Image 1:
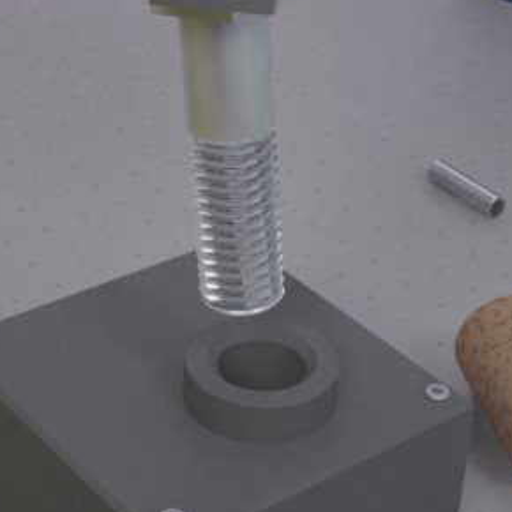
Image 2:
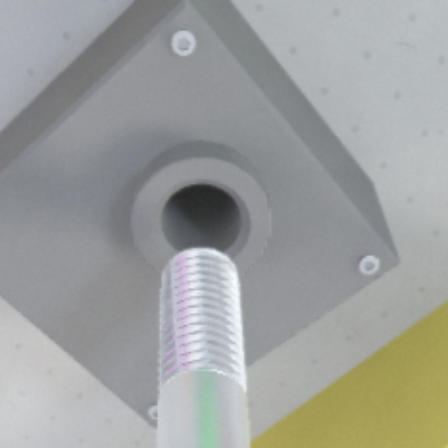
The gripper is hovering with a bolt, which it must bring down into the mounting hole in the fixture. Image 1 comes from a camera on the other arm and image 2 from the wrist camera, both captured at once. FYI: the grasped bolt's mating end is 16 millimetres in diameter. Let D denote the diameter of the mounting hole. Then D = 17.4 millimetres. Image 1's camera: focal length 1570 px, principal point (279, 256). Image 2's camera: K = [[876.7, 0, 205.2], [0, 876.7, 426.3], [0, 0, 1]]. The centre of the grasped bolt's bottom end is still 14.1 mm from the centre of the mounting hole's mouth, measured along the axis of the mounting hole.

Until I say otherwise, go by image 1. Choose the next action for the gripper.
Tilt the bolt's back end 6 deg to the right, pivoting on its tip. Shift the bolt 0.5 cm to the right. Then push it straight in.
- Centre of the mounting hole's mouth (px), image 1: (262, 358)
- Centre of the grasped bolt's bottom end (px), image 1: (242, 294)
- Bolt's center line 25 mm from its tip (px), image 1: (234, 178)
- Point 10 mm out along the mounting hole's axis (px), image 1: (265, 314)
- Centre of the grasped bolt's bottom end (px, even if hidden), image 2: (200, 278)
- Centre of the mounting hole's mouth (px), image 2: (201, 226)
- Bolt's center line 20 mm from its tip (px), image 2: (201, 341)
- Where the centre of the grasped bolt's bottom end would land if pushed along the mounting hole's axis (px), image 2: (200, 245)
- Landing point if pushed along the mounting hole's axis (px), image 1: (238, 356)
